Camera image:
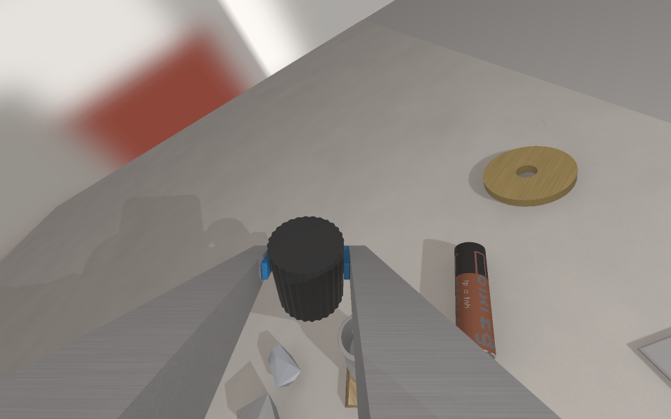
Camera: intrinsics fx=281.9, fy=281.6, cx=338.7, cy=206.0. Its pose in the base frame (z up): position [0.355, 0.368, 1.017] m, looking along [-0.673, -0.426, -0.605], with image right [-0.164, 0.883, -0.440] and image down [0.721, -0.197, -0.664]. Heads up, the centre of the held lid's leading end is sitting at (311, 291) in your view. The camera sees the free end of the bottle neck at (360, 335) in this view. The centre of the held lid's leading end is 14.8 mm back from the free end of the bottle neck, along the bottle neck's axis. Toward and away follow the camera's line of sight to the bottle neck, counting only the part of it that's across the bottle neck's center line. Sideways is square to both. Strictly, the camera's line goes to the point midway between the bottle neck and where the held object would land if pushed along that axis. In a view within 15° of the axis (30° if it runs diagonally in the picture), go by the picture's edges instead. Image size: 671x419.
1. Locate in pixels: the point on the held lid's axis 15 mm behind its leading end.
(308, 265)

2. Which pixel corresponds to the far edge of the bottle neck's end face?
(348, 315)

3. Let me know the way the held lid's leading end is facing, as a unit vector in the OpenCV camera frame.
[0.00, 0.75, 0.66]

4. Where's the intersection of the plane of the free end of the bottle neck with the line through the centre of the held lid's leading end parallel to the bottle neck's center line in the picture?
(323, 310)

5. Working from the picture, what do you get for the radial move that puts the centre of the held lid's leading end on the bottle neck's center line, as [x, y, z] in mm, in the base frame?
[8.6, 15.9, -3.1]

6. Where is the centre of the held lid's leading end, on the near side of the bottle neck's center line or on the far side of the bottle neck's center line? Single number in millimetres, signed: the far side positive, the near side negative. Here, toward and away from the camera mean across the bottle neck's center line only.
+16.8

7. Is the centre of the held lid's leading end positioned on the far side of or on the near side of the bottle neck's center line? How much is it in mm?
16.8 mm to the far side

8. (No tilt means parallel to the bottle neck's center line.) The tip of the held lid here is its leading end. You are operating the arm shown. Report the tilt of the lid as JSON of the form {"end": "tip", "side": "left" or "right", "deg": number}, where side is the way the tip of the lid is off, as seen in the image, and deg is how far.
{"end": "tip", "side": "left", "deg": 14}

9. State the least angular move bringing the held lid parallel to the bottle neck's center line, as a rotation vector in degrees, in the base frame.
[14, 5, -1]

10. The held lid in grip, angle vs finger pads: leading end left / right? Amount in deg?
0 deg

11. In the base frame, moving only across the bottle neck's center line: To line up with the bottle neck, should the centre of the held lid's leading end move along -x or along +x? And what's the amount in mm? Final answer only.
8.6 mm +x
